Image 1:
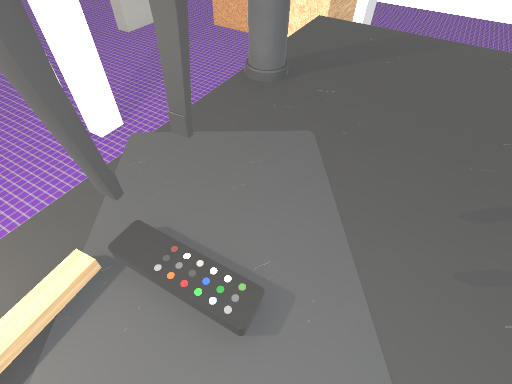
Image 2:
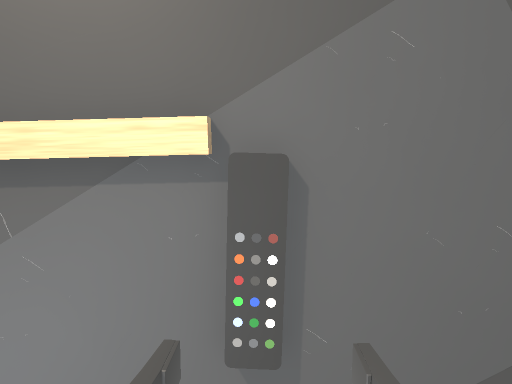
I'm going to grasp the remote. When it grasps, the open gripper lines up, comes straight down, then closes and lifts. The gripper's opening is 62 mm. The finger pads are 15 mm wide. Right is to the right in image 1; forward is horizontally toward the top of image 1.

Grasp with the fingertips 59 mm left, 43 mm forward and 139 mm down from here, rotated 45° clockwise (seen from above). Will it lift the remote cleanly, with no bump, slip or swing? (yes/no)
no
